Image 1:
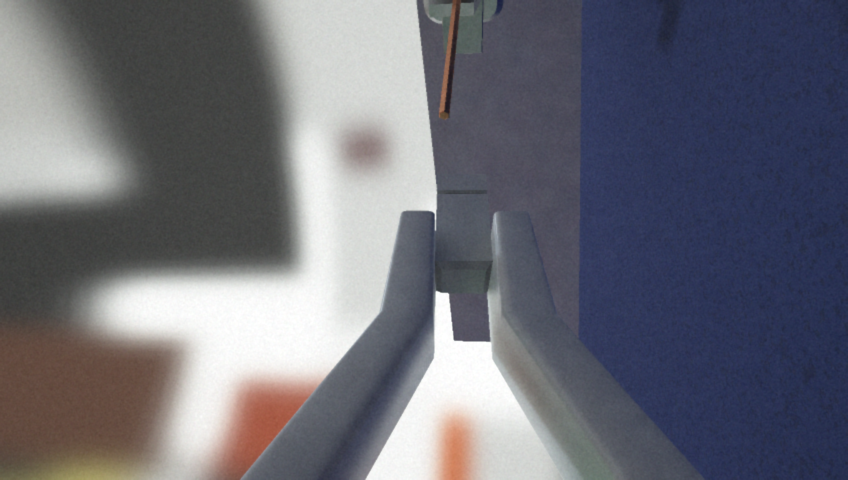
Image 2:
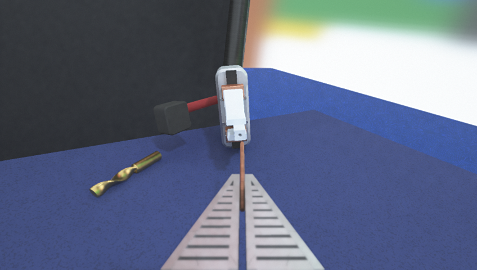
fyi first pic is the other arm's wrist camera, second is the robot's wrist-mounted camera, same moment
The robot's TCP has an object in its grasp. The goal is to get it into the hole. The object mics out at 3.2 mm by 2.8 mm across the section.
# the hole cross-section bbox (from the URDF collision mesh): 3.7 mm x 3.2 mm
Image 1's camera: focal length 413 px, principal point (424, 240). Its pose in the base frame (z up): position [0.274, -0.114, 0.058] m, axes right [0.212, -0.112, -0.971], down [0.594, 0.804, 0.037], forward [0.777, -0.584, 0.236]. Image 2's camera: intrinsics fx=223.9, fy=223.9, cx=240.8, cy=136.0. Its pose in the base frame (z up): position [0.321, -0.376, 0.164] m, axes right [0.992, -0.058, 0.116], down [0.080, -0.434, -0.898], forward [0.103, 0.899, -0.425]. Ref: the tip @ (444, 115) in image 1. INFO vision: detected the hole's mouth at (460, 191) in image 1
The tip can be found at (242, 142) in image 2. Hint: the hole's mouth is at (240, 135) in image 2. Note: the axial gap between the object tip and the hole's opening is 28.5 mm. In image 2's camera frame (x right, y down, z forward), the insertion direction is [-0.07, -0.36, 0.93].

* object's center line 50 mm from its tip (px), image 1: (455, 14)
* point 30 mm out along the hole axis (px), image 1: (458, 111)
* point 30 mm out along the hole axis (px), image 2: (242, 147)
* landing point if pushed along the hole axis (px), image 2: (240, 131)
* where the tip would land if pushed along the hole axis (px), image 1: (443, 192)
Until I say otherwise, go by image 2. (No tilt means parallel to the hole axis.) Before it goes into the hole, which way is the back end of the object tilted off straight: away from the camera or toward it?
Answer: The back end is tilted 4° away from the camera.
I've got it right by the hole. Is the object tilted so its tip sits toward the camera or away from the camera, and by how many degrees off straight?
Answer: Tip toward the camera, 4°
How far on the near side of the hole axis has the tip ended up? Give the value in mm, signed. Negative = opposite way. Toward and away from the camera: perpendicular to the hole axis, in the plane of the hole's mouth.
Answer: 3.9
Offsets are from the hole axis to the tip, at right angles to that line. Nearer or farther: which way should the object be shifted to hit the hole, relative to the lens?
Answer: Farther
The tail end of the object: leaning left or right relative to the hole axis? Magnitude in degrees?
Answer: left, 5°
